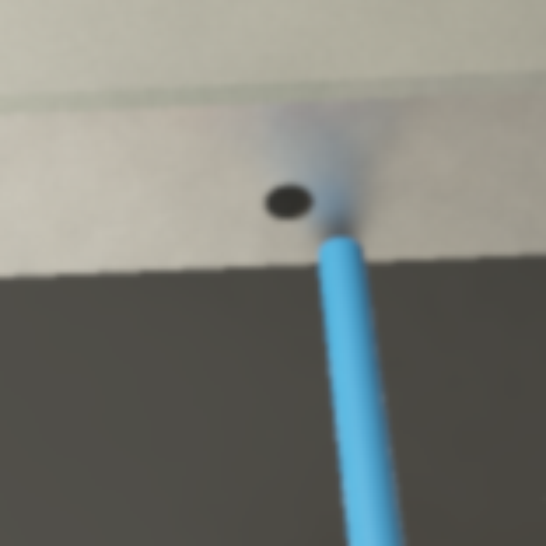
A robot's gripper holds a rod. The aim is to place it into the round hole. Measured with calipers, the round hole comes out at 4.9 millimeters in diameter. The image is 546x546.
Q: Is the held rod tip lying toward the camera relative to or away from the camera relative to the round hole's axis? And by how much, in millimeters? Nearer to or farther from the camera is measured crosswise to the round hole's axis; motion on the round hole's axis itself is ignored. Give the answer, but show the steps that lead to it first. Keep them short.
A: Leading end at (341, 253), round hole at (288, 202)
Gap along the axis ≈ 1.3 mm
Pushed straight in, it lands at (340, 243)
Its miss has a component of 45.8 px away from the camera
Scale that way ≈ 7.51 px/mm
Offset = 45.8 / 7.51 = 6.1 mm
So: away, 6.1 mm

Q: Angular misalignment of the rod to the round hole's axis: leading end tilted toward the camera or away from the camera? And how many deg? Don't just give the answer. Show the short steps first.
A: Leading end at (341, 253)
20 mm back along its center line: (363, 435)
If it were straight, that would be at (365, 429)
The difference has a component of 6.4 px away from the camera
At about 7.68 px/mm, that's 6.4 / 7.68 = 0.8 mm
Its back end leans asin(0.8 / 20) = 2° that way, so its leading end points toward the camera
So: toward, 2 deg

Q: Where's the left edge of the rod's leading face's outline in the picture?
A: (318, 255)

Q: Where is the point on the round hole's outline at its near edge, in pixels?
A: (286, 184)

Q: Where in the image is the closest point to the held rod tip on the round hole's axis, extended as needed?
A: (290, 212)
